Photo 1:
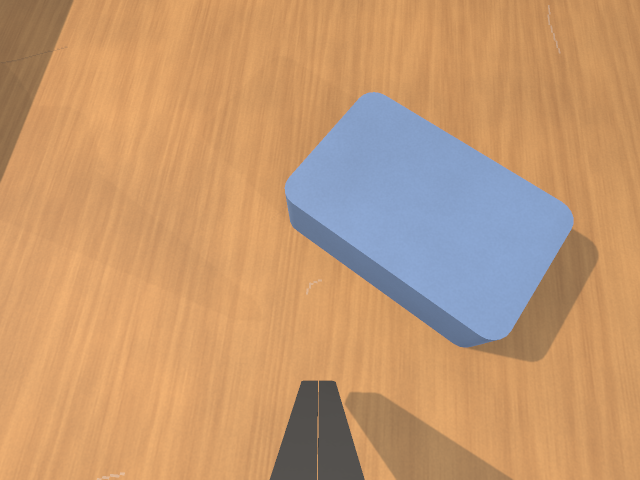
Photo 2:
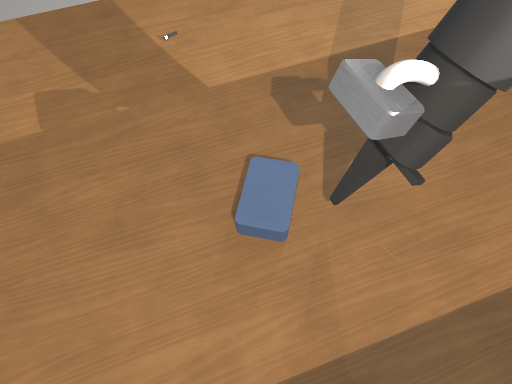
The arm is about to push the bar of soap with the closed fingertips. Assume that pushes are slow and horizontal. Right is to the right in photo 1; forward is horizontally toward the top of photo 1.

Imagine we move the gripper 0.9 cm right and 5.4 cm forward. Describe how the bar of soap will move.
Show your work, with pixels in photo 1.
The push goes from (318, 385) to (345, 216).
In photo 1, it goes mostly up.
The center of mass is at (418, 217). Projected to the push's height, it's at (421, 212).
The push's line passes left of the center of mass.
Pushing up, left of the center of mass, turns it clockwise.
Answer: It slides, and turns clockwise by about 15° (seen from above).

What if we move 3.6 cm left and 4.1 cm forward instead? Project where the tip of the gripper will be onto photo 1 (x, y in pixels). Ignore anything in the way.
(207, 251)
